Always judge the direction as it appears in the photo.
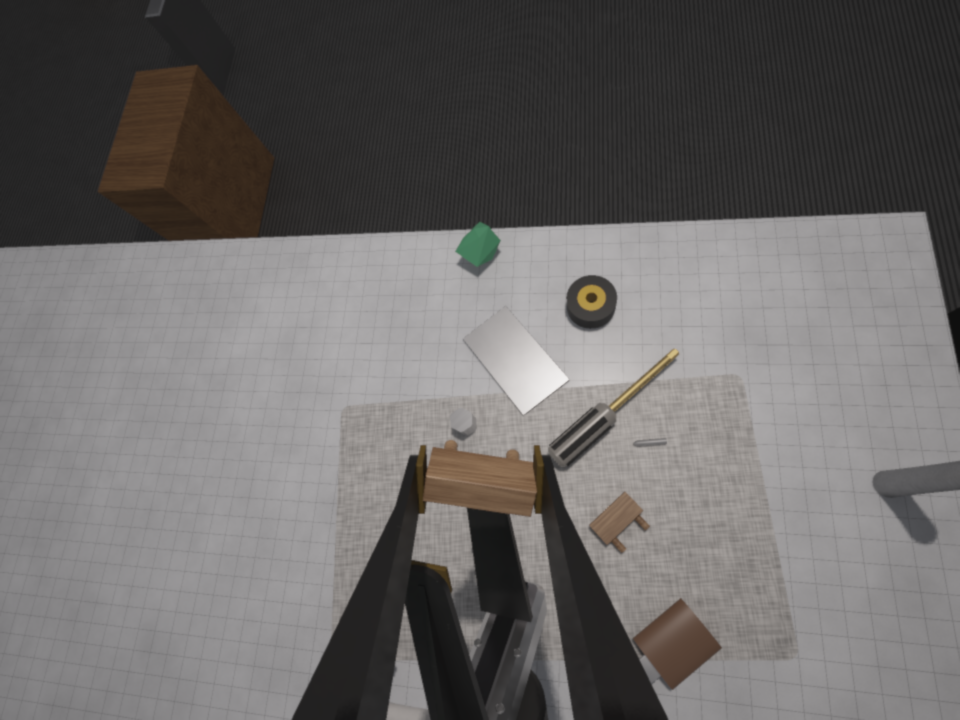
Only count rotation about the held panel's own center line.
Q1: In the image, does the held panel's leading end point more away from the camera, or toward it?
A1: Away
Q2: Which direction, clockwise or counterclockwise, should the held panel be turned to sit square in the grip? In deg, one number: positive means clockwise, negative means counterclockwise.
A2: -9
